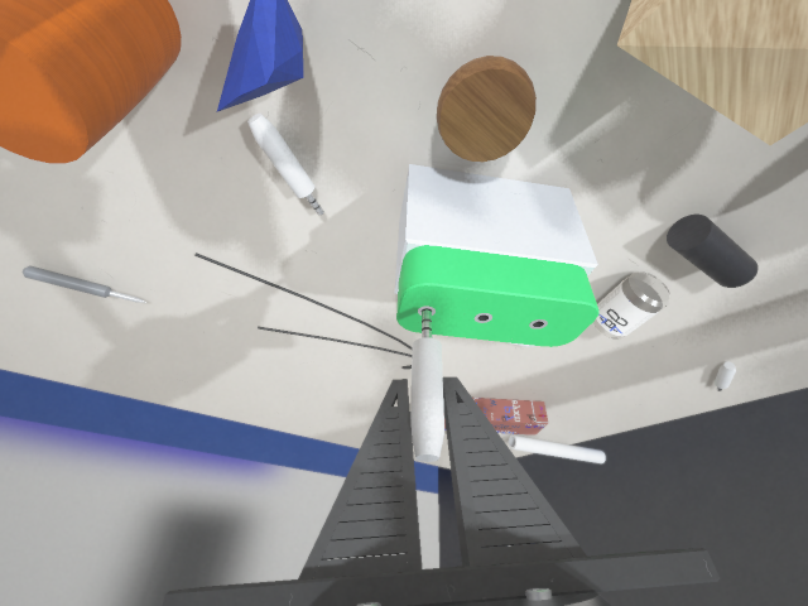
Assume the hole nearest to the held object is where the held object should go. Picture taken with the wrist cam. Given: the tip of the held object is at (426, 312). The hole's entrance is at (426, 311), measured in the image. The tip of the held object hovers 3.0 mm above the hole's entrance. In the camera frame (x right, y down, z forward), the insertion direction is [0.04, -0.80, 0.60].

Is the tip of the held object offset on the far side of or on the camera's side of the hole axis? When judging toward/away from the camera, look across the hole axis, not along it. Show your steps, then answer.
Tip at (426, 312), hole at (426, 311)
Gap along the axis ≈ 3.0 mm
Pushed straight in, it lands at (426, 305)
Its miss has a component of 6.2 px towards the camera
Scale that way ≈ 1.62 px/mm
Offset = 6.2 / 1.62 = 3.8 mm
=> camera's side
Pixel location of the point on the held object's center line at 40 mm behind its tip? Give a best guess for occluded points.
(427, 423)
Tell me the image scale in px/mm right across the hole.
2.7
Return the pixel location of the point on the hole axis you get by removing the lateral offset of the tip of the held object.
(426, 318)
